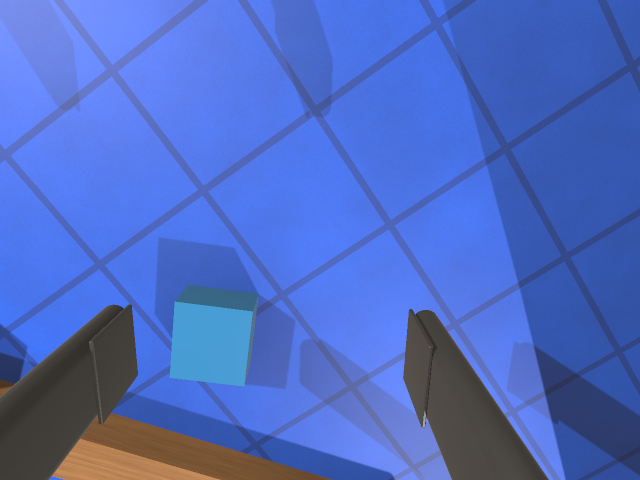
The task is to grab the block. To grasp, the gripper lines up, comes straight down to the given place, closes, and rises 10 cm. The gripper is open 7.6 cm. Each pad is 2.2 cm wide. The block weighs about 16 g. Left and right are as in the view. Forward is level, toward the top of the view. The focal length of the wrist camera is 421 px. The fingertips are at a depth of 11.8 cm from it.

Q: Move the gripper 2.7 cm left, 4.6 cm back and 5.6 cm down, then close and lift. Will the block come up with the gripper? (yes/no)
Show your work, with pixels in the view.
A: Open fingertips: (136, 374) and (311, 377)
Their height above the table: 0.5 cm
Way in: clear.
The fingers overlap it by 1.3 cm from their tips.
Width at the pads: 2.9 cm
Once gripped, the pads press on it head-on.
Weight: about 16 g
Center of mass: (215, 334), 1.5 cm horizontally from the middle of where it's gripped
The pads can hold that.
Answer: yes
